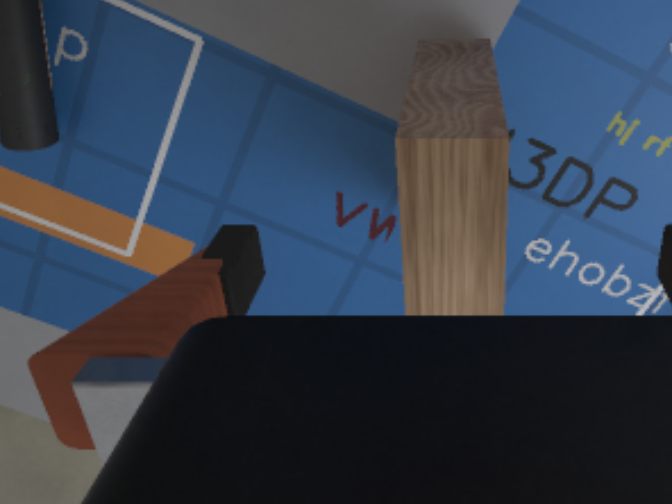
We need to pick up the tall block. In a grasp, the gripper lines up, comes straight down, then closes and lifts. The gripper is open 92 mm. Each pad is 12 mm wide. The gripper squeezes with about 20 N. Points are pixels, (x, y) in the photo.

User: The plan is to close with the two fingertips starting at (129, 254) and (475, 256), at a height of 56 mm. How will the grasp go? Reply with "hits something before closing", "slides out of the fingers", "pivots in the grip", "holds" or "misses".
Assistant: hits something before closing
